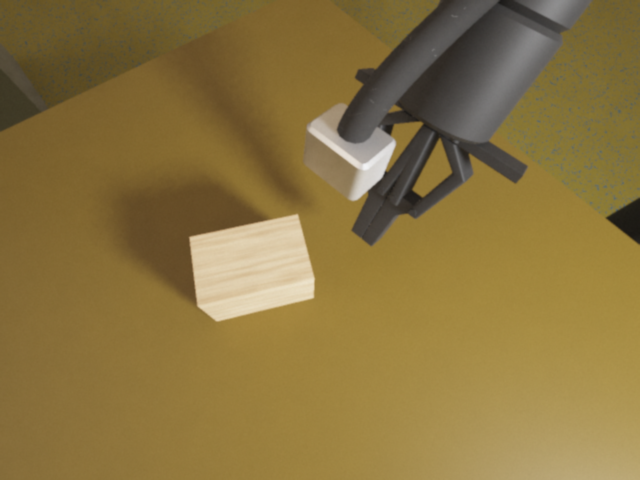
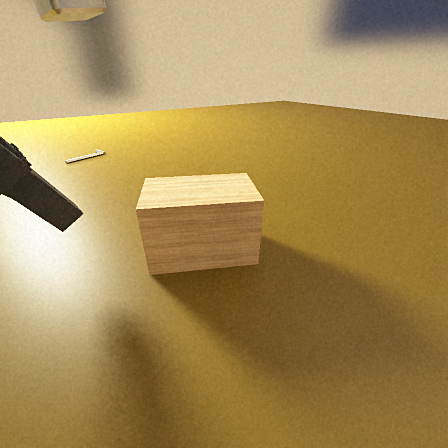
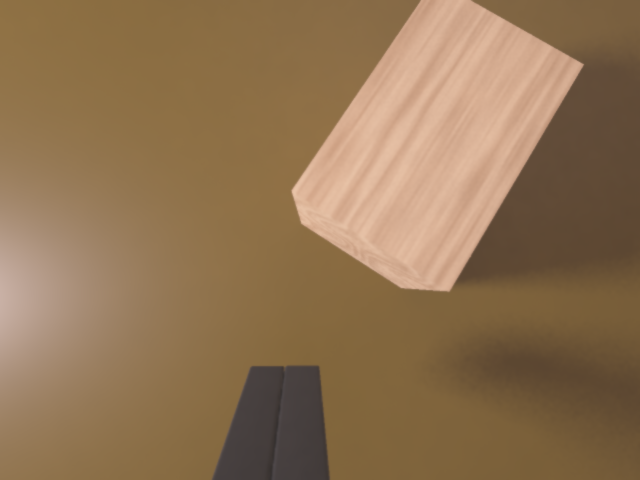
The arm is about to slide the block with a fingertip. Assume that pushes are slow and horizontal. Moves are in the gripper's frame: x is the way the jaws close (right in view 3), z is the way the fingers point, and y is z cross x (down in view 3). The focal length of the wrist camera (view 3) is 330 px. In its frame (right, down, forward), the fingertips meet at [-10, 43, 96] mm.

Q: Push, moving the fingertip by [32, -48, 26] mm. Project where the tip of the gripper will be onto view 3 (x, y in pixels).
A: [388, 201]

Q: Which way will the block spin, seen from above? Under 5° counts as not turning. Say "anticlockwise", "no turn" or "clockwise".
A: no turn
